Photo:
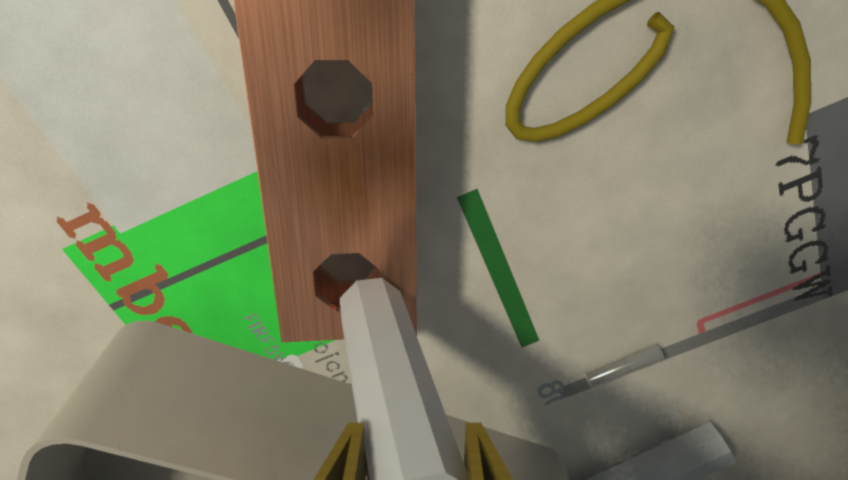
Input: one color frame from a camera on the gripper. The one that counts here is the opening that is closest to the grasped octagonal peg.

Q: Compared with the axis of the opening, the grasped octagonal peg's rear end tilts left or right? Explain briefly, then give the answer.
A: Tip at (370, 305)
50 mm back along its center line: (393, 390)
If it were straight, that would be at (369, 392)
The difference has a component of 23.6 px right
At about 3.27 px/mm, that's 23.6 / 3.27 = 7.2 mm
Its rear end leans asin(7.2 / 50) = 8° that way, so its tip points left
Answer: Right
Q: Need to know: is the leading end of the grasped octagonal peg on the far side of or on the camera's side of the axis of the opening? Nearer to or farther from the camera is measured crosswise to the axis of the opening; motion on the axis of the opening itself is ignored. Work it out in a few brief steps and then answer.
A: Tip at (370, 305), opening at (347, 282)
Gap along the axis ≈ 3.1 mm
Pushed straight in, it lands at (370, 301)
Its miss has a component of 17.3 px away from the camera
Scale that way ≈ 2.21 px/mm
Offset = 17.3 / 2.21 = 7.8 mm
Answer: Far side
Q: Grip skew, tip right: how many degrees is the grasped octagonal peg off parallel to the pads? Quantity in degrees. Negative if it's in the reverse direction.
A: -13
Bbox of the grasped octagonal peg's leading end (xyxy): [340, 278, 400, 331]
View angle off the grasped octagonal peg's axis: 33°
